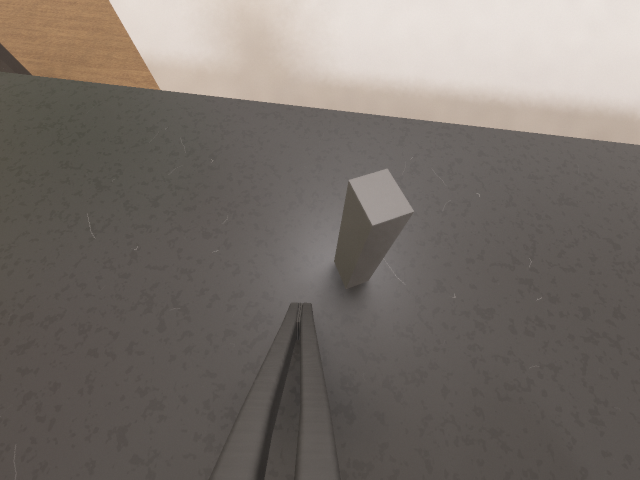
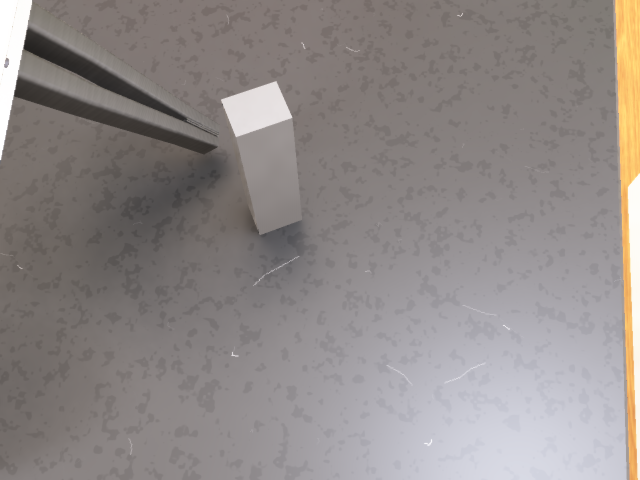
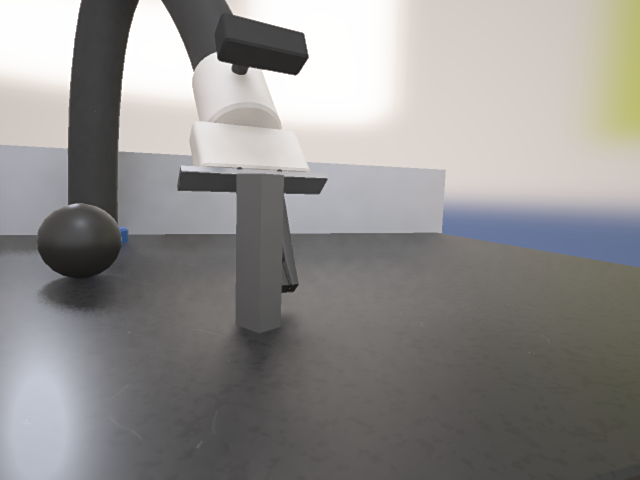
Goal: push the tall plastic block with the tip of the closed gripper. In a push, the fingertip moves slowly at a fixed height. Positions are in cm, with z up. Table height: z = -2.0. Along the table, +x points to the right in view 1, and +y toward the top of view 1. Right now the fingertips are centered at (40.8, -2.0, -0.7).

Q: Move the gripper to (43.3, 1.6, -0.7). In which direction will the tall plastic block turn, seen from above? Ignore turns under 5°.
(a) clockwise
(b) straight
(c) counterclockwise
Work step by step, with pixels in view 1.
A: The push goes from (301, 311) to (340, 257).
In view 1, it goes mostly up.
The center of mass is at (361, 244). Projected to the push's height, it's at (353, 264).
The push's line passes left of the center of mass.
Pushing up, left of the center of mass, turns it clockwise.
Answer: a
